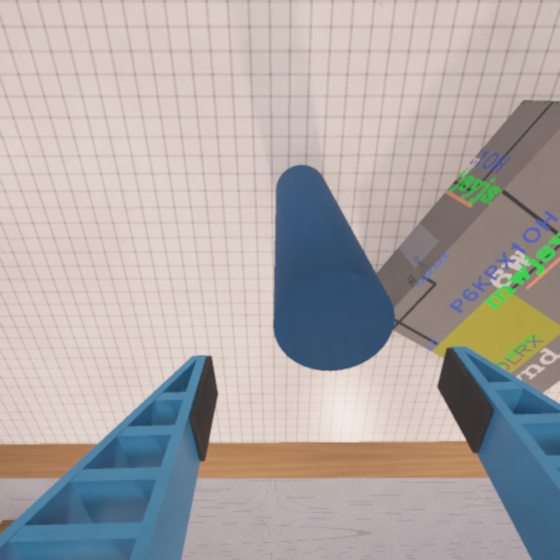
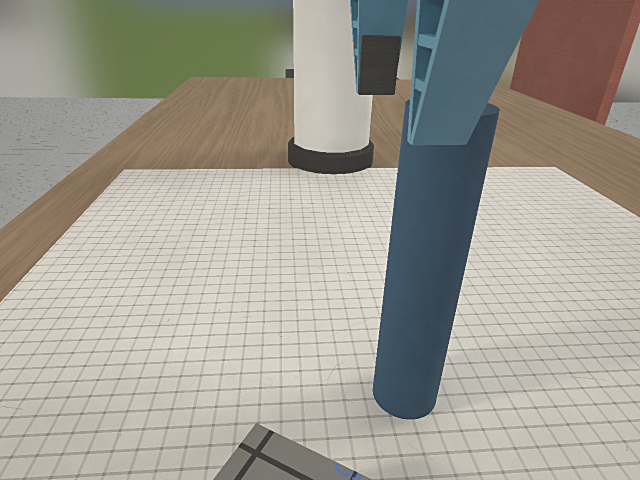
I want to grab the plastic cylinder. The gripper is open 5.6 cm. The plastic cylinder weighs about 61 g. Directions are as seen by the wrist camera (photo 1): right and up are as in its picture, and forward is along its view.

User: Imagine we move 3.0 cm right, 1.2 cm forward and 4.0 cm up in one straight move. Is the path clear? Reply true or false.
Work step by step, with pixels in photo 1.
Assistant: Path of the gripper's tip: (327, 371) to (426, 219)
Height above the table: 11.8 cm to 8.8 cm
After 2.6 cm, a finger hits the plastic cylinder at (274, 327).
Answer: false

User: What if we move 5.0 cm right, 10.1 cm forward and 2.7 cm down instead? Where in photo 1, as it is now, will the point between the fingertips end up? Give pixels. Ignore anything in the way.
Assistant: (393, 370)

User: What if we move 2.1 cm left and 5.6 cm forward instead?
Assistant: (258, 334)
